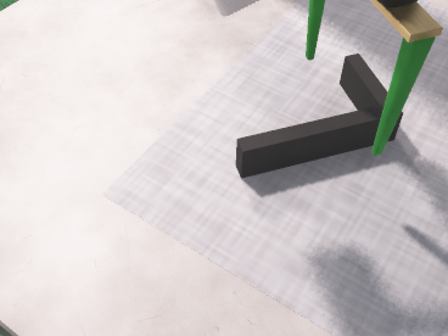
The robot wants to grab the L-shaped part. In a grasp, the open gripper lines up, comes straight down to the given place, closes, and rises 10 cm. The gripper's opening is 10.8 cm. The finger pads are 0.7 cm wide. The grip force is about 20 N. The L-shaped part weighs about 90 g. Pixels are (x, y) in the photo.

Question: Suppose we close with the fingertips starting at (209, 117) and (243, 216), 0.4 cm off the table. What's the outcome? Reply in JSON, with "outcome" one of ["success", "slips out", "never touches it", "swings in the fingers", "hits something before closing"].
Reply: {"outcome": "never touches it"}
